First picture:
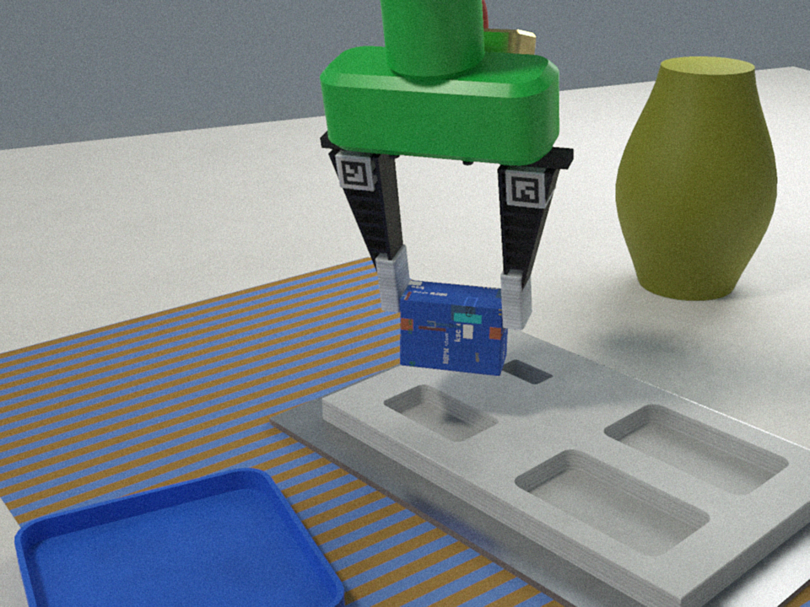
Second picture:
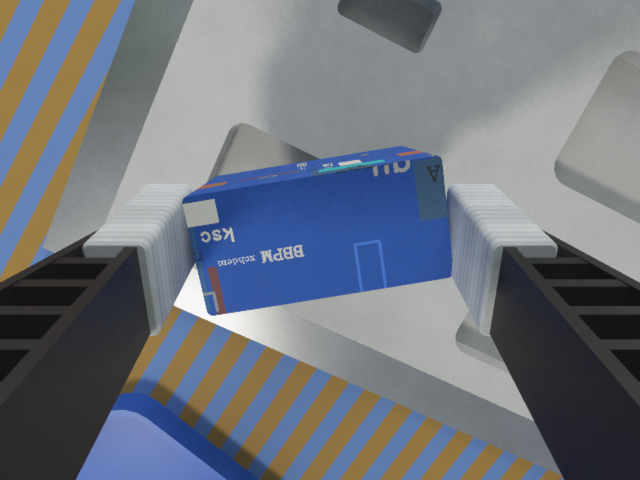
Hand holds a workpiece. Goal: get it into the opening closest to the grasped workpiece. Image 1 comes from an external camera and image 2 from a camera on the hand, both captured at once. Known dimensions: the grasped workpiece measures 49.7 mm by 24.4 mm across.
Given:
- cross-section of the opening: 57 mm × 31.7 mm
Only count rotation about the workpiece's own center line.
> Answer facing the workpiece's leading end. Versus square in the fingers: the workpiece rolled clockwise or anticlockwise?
clockwise
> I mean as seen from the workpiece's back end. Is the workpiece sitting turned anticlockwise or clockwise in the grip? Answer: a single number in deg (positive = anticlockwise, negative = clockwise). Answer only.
+9
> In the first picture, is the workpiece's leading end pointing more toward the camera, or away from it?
away
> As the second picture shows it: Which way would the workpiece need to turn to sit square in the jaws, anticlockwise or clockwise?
clockwise
